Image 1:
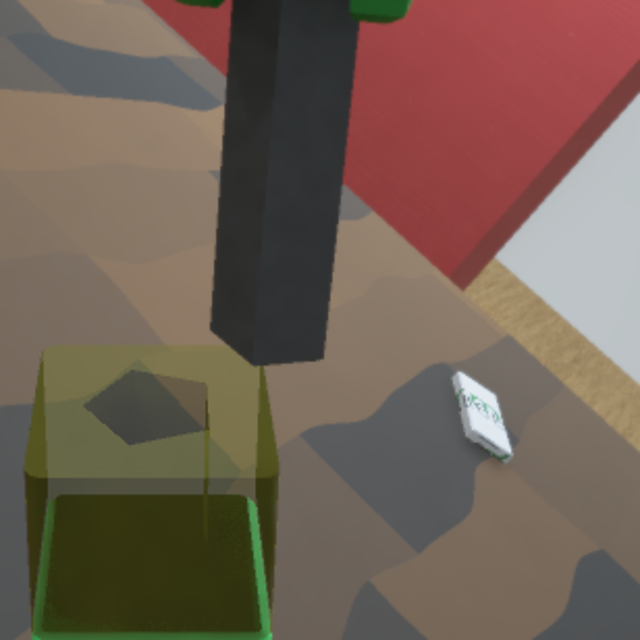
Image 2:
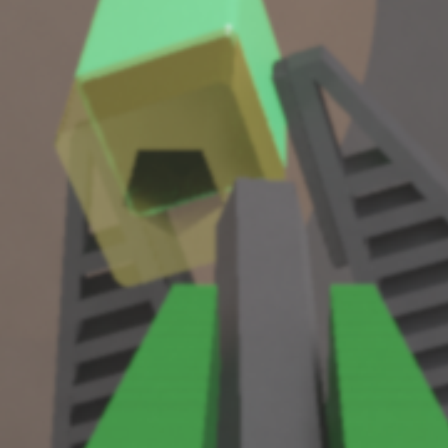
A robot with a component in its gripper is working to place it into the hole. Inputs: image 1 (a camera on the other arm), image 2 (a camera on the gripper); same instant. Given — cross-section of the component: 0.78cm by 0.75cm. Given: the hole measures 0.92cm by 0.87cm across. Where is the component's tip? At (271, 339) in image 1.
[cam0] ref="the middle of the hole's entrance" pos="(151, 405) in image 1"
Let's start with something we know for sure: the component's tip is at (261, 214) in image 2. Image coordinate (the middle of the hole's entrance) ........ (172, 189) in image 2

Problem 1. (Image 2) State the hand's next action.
Tilt the component's rear end 2.1° left, pivoting on its tip. Turn it 5.2° counterclockwise, as seen from its rear end. Move the component 8.0 mm left and 1.7 mm away from the camera. Then push it straight in.
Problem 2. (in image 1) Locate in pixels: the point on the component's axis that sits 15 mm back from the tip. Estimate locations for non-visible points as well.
(289, 129)
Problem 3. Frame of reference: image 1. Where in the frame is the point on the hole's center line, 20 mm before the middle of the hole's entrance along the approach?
(151, 139)
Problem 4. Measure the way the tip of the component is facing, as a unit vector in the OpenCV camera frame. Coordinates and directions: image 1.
[-0.04, 0.93, 0.37]
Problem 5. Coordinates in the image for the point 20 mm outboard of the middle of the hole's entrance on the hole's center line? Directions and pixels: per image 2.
(154, 306)
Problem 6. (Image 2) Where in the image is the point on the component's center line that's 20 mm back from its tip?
(268, 337)
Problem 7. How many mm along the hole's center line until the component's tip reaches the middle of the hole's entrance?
6.3 mm
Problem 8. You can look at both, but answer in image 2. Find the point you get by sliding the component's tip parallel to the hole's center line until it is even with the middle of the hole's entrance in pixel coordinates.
(262, 181)
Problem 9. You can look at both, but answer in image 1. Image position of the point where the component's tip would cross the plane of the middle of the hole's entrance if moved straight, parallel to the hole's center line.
(268, 419)
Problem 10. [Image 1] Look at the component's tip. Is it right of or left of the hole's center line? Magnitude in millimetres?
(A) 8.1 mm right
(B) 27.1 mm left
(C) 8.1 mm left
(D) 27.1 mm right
A
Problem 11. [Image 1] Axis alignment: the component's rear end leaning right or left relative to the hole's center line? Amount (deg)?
2.3° right
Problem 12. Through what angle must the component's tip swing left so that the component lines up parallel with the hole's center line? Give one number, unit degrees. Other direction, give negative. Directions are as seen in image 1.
-2.3
